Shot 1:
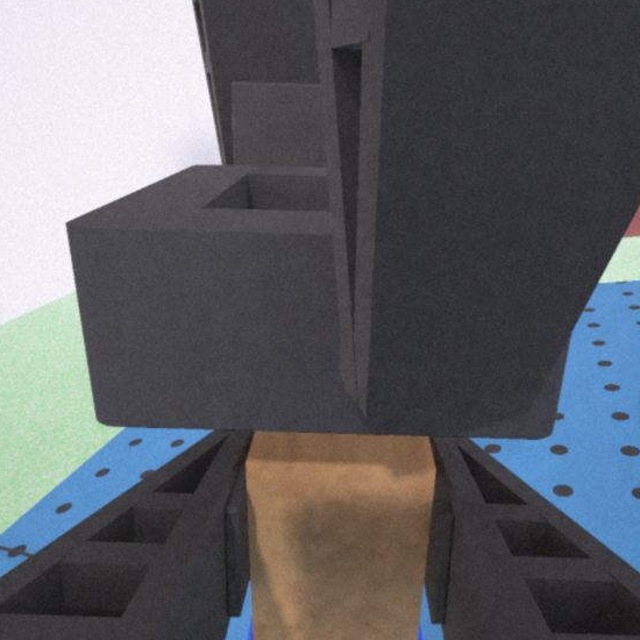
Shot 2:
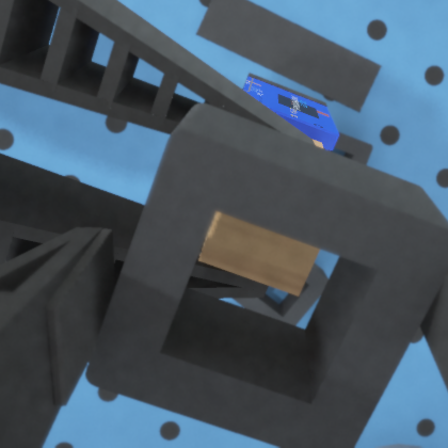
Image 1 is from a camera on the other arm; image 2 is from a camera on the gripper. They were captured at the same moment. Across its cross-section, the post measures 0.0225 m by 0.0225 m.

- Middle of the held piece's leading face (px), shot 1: [331, 339]
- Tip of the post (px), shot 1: [342, 416]
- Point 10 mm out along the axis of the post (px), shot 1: [344, 349]
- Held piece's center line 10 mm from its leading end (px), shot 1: [332, 264]
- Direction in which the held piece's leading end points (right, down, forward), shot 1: [-0.02, 0.93, 0.37]
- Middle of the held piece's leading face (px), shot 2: [268, 251]
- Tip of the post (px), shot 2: [268, 232]
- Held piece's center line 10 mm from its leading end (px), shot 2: [267, 280]
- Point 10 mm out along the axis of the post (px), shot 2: [267, 256]
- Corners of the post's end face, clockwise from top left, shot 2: [236, 164], [340, 204], [298, 296], [198, 260]
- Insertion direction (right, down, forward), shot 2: [0.01, -0.25, 0.97]
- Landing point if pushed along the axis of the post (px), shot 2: [269, 224]
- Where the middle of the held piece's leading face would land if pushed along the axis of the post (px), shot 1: [329, 418]

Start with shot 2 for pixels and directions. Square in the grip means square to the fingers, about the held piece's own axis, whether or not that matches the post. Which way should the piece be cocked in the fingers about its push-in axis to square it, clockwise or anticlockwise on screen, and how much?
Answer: anticlockwise, 19.6°

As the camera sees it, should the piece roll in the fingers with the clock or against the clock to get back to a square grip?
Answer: against the clock

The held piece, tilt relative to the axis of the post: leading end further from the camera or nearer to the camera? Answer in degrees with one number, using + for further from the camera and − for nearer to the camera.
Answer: 0.2

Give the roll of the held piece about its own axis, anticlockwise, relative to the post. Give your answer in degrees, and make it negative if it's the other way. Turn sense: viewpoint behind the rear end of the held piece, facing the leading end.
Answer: 0.0

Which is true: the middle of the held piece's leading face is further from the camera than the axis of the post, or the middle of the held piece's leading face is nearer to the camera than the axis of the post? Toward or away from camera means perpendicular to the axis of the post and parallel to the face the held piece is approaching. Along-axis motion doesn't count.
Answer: Nearer

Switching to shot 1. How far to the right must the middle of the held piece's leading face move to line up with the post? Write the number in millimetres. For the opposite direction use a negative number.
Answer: 1.7

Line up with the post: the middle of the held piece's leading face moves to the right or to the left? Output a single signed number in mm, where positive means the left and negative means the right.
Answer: -1.7
